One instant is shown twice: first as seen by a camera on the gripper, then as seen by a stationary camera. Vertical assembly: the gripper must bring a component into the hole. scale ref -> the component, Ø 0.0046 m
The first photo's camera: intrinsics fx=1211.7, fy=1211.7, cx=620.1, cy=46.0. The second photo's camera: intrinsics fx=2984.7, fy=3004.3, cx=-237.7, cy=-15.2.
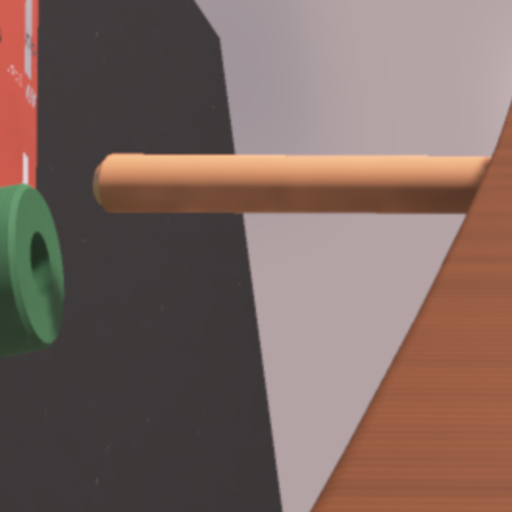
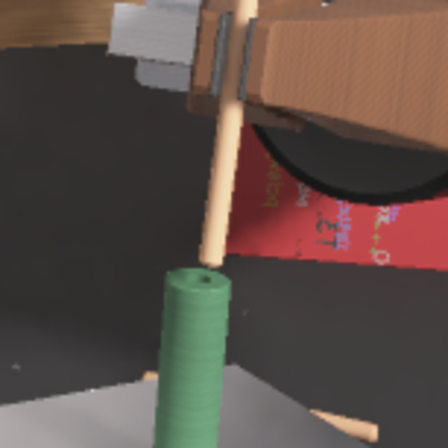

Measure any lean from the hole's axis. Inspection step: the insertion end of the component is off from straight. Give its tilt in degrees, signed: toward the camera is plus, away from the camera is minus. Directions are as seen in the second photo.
14°
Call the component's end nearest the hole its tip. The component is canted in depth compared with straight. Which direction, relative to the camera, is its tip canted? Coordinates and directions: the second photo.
Toward the camera
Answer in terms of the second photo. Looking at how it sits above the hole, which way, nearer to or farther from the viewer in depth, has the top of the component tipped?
Away from the viewer
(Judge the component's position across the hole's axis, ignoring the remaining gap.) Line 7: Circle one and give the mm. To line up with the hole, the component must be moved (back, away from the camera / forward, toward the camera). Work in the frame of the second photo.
Back, away from the camera, 5.2 mm
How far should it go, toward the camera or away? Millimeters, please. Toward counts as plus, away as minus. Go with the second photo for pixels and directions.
-5.2 mm
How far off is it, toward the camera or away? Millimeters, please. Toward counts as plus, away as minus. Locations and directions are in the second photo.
+5.2 mm
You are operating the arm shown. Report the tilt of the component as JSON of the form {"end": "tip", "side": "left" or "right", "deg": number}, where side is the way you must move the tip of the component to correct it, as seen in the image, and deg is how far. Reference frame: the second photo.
{"end": "tip", "side": "right", "deg": 3}
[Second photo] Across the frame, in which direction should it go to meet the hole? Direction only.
left
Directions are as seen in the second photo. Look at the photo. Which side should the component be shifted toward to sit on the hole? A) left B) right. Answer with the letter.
A
